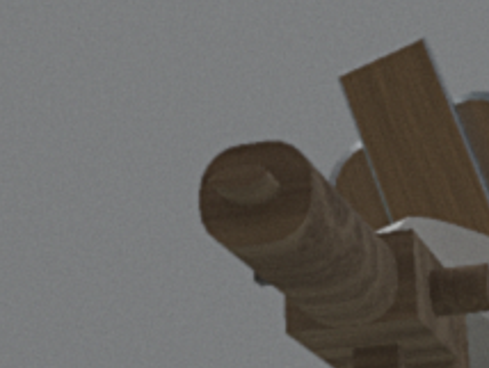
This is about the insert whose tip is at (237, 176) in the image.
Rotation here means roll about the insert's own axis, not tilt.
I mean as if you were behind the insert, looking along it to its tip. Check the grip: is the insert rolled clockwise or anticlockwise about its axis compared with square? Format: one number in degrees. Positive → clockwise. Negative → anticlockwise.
-16.9
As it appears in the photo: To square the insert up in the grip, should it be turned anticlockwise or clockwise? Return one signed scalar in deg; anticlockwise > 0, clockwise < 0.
+16.9
